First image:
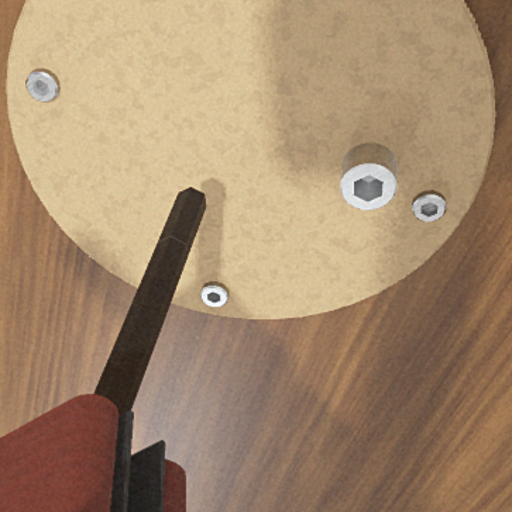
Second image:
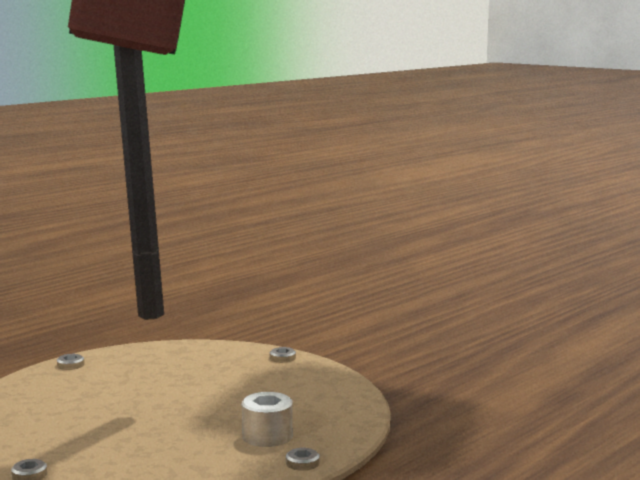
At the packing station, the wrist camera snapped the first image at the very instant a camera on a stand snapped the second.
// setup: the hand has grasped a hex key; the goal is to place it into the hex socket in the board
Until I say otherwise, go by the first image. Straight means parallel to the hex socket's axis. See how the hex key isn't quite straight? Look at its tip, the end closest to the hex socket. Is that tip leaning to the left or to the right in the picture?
Right

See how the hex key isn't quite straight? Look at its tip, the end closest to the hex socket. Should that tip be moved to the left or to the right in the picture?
Left

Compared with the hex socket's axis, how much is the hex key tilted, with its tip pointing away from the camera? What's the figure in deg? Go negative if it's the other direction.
-1

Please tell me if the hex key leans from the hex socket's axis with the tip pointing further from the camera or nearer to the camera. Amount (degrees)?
Nearer, 1 degree

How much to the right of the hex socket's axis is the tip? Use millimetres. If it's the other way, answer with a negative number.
-30.8

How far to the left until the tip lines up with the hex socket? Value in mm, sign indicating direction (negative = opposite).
-30.8
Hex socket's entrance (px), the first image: [368, 188]
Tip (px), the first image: [192, 198]
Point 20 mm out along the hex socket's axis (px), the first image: [365, 255]
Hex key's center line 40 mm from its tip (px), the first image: [129, 359]
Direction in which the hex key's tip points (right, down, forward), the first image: [0.23, -0.67, 0.70]
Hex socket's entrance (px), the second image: [267, 400]
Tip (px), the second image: [151, 316]
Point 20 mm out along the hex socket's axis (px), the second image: [266, 305]
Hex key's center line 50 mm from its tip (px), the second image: [130, 82]
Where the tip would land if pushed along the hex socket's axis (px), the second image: [153, 370]
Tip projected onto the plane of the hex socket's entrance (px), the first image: [204, 162]

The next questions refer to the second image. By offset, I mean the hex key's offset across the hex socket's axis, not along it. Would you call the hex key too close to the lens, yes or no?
No

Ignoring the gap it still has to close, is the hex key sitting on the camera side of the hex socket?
No

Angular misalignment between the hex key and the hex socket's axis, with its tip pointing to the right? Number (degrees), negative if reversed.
3

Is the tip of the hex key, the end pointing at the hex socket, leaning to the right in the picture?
Yes
